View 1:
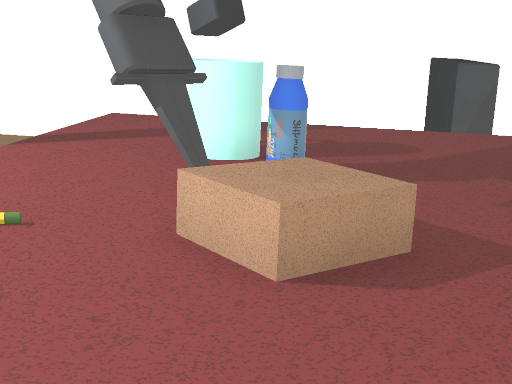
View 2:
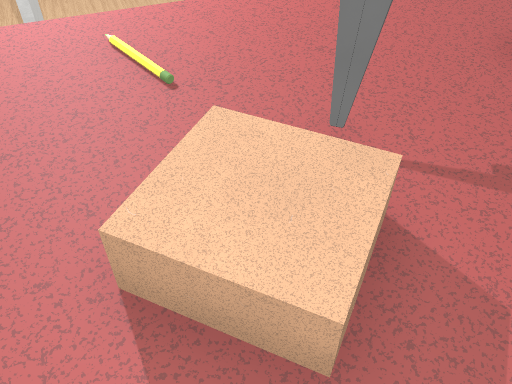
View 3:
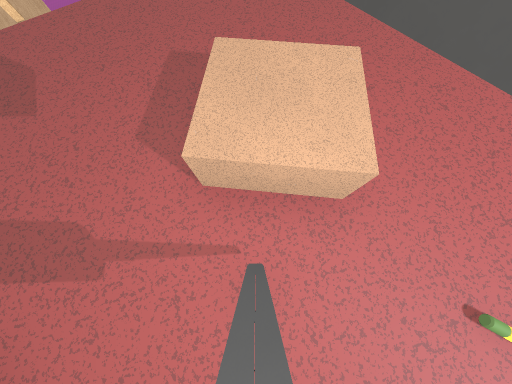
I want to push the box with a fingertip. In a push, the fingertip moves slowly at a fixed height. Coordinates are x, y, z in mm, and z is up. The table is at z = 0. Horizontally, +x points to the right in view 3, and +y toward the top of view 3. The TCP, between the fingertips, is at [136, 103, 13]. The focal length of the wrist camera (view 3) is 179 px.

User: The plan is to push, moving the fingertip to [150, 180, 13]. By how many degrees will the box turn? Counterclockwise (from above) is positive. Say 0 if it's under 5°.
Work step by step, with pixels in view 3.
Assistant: The push goes from [255, 265] to [271, 166].
In view 3, it goes mostly up.
The center of mass is at [279, 118]. Projected to the push's height, it's at [277, 127].
The push's line passes through the center of mass.
Pushing up, through the center of mass, slides it with almost no turn.
Answer: 0

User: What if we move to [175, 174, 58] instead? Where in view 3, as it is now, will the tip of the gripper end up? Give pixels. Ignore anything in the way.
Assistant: [321, 138]

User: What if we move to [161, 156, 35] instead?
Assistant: [292, 182]
